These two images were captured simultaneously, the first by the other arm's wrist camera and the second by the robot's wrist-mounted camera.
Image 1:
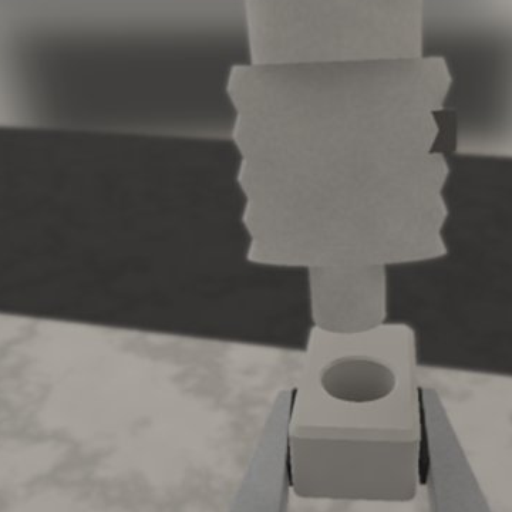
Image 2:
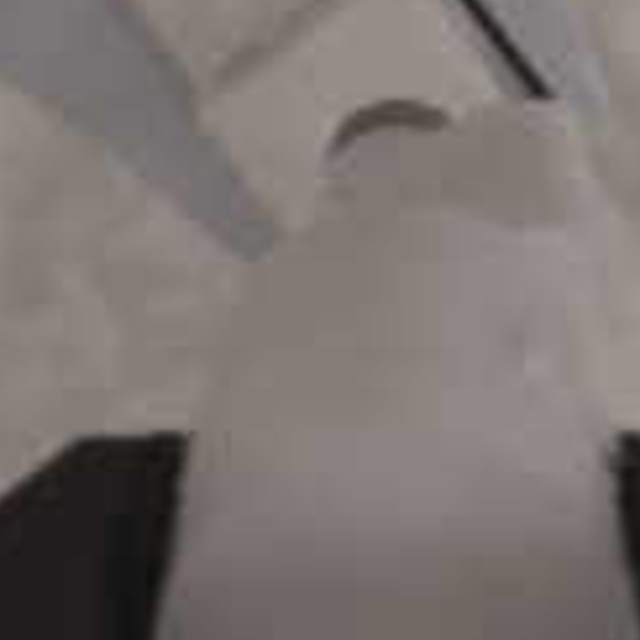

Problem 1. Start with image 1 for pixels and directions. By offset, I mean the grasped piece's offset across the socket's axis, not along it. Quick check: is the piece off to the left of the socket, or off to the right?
It's off to the left.
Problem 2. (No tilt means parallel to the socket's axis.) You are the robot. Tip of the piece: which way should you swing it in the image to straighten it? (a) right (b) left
b
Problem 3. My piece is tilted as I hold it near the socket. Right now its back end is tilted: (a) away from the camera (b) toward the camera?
a
